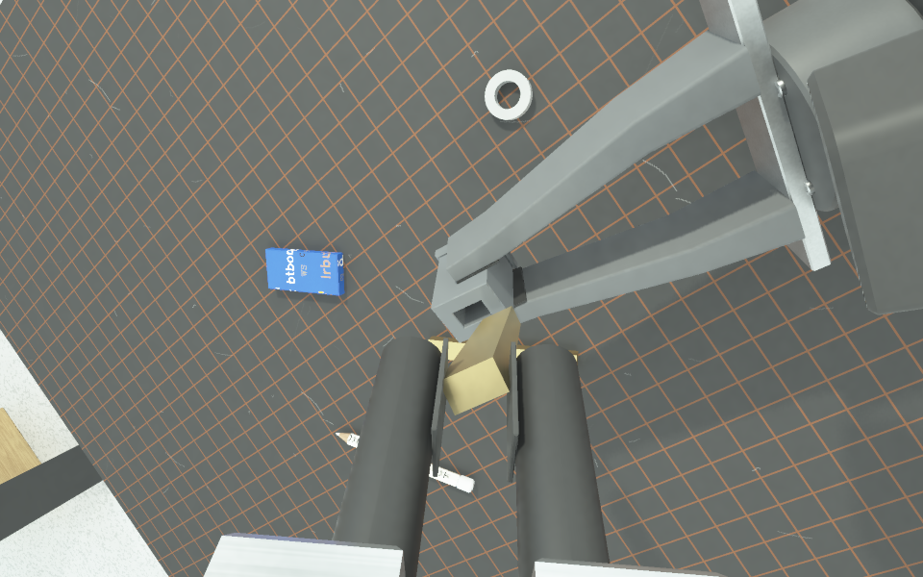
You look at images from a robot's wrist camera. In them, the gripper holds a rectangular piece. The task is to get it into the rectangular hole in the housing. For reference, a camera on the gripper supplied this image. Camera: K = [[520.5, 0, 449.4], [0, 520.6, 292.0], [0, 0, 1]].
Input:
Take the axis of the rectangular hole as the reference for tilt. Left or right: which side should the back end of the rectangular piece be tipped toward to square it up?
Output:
Right
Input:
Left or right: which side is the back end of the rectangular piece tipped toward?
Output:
Left
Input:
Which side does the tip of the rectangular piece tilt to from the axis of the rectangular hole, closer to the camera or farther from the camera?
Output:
farther
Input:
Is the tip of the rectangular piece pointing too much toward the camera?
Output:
No
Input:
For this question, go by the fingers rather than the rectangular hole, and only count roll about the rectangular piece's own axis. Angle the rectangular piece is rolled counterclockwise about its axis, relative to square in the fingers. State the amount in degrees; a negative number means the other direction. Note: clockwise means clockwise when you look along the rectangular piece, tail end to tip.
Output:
+29
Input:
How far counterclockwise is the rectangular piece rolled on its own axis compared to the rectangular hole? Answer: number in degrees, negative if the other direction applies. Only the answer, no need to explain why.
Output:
-3
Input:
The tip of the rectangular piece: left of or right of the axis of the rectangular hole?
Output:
right
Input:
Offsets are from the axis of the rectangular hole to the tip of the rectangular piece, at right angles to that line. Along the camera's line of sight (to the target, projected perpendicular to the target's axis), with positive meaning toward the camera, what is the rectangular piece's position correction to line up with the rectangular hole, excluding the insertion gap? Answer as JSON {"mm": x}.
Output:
{"mm": -4.9}
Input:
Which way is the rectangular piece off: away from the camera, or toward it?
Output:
toward
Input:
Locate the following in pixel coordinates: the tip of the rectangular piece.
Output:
(501, 321)
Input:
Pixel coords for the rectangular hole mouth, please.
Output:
(472, 314)
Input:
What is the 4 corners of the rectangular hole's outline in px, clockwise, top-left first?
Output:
(452, 313), (480, 300), (492, 315), (464, 328)
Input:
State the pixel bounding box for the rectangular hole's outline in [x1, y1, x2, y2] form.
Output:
[452, 300, 492, 328]
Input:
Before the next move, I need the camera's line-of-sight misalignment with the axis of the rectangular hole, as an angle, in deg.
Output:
39°
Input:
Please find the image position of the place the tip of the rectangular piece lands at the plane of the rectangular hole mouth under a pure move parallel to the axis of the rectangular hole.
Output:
(501, 304)
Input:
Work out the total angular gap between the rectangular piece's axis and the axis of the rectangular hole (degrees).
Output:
32°
